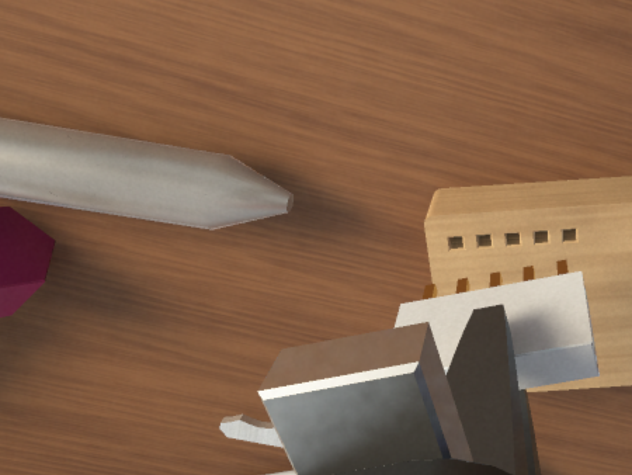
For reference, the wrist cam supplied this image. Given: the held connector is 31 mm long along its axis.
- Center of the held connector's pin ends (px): (496, 276)
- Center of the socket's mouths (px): (513, 239)
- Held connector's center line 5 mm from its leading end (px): (495, 289)
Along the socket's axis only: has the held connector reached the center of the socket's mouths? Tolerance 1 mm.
No
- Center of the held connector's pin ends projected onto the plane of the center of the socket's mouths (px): (500, 226)
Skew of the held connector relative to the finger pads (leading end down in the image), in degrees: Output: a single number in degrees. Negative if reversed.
-5
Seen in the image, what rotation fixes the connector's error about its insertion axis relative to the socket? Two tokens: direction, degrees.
clockwise 8
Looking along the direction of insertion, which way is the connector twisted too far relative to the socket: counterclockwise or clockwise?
counterclockwise
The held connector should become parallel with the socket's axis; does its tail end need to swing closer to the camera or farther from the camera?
Closer
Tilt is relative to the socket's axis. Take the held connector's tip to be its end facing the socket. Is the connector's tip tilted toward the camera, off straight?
Yes.
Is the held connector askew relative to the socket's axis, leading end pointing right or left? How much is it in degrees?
1° left
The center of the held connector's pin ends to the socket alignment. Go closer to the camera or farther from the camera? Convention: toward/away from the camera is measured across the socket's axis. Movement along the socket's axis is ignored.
Farther
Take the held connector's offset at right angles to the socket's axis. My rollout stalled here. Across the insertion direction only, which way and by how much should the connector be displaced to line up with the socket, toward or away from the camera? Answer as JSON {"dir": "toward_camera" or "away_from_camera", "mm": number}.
{"dir": "away_from_camera", "mm": 4}
